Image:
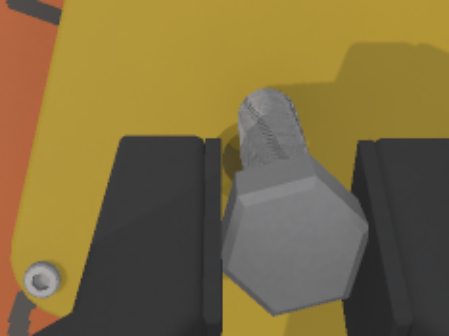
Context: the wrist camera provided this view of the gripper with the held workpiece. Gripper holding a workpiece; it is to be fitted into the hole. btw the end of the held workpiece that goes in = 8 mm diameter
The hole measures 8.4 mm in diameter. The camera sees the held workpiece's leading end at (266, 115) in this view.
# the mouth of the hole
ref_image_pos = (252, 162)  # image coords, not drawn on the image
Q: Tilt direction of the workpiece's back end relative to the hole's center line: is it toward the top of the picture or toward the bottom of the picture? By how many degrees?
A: 6 deg down
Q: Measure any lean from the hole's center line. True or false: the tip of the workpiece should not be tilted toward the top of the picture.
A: True
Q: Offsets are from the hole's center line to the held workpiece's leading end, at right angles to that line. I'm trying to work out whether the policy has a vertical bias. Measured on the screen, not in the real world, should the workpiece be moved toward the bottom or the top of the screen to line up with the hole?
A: Bottom
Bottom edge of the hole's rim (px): (252, 192)
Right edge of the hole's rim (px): (283, 163)
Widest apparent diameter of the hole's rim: 61 px
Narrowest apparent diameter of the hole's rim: 59 px
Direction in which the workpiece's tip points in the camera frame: [0.01, -0.29, 0.96]
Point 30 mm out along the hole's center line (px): (262, 231)
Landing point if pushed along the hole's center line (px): (266, 114)
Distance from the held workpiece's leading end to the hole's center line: 6.9 mm
